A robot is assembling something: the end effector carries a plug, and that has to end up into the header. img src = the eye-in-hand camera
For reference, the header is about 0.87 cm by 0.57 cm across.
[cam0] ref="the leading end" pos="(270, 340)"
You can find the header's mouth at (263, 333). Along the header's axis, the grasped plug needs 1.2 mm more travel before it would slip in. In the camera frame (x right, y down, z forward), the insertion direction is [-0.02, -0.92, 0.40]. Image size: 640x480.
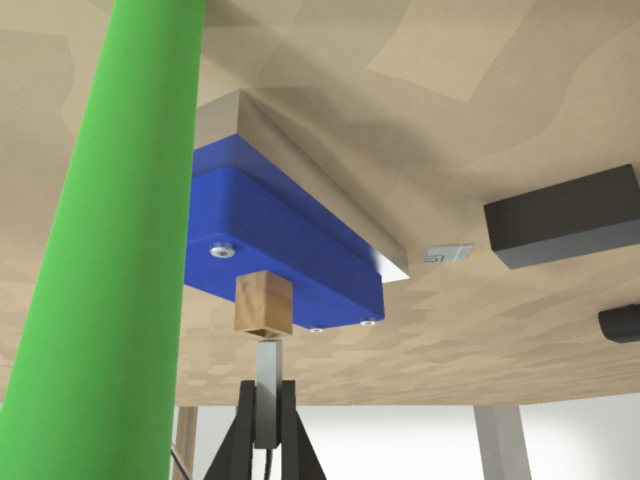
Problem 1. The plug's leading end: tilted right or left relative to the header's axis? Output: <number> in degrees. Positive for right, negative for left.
-1
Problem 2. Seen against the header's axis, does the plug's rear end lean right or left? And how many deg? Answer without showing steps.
right, 1°
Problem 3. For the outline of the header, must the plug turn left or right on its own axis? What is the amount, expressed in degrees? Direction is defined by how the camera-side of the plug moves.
left, 22°
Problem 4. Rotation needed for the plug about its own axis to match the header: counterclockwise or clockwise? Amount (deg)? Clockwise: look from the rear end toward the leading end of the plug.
counterclockwise, 22°
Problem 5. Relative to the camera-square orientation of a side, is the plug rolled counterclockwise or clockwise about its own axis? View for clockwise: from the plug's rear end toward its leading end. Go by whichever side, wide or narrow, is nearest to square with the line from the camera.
counterclockwise
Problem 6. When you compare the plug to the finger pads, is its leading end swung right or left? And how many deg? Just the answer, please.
left, 1°
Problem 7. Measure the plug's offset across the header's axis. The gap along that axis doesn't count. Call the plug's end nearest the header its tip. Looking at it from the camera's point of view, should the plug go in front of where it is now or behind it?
front
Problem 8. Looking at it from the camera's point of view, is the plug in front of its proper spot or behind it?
behind
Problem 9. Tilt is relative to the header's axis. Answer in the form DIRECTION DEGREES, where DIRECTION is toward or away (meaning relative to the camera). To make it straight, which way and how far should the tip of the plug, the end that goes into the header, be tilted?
away 15
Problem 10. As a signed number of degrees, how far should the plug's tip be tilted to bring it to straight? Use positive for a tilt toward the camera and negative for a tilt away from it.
-15°
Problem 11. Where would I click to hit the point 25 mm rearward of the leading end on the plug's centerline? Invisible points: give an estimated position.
(269, 441)
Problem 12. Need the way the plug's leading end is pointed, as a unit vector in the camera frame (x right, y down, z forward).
[-0.01, -0.99, 0.15]
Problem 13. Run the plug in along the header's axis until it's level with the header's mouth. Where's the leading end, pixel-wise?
(270, 335)
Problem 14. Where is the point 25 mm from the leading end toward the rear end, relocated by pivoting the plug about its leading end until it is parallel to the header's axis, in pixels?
(267, 445)
